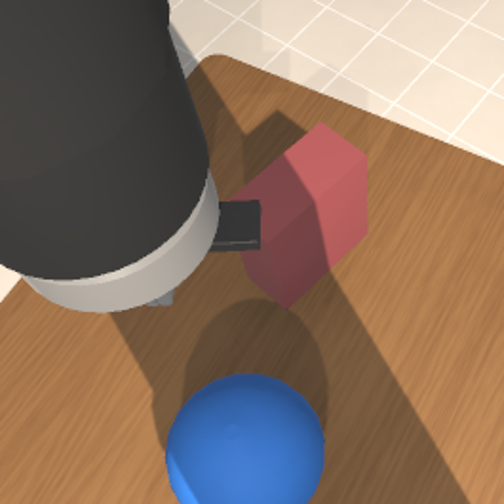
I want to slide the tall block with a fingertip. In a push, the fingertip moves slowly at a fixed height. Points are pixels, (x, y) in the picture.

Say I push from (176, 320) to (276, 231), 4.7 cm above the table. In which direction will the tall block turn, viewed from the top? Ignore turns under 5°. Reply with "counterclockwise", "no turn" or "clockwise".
no turn
